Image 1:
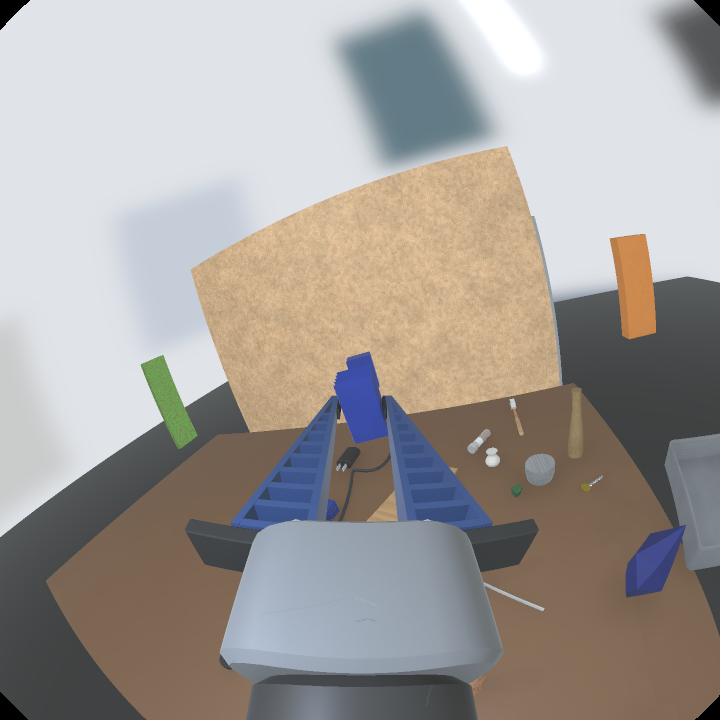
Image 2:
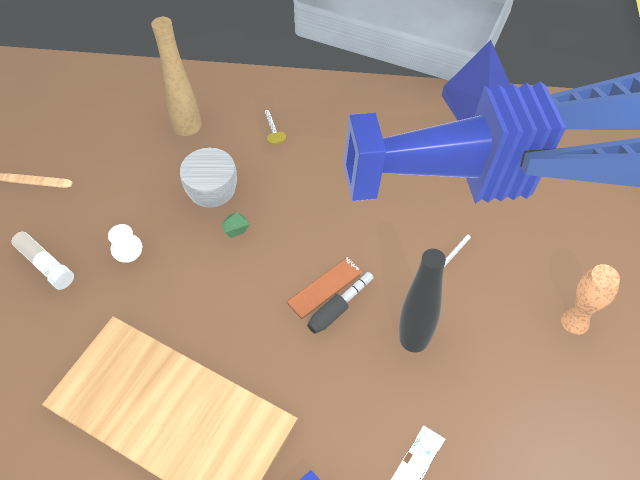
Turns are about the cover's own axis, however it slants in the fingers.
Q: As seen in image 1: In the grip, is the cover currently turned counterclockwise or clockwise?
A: Counterclockwise
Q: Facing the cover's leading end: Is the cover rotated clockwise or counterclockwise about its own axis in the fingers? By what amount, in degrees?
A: Clockwise, 17 degrees
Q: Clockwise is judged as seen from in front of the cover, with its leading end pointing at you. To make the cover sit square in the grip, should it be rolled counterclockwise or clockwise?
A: Counterclockwise
